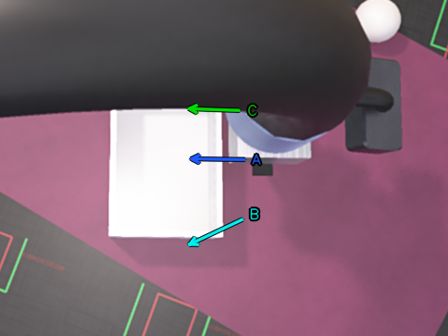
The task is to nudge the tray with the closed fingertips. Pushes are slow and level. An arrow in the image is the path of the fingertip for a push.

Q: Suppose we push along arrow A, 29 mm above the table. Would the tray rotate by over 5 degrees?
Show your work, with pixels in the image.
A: The push goes from [244, 159] to [191, 158].
In the image, it goes mostly left.
The center of mass is at [162, 159].
The push's line passes through the center of mass.
Pushing left, through the center of mass, slides it with almost no turn.
Answer: No.
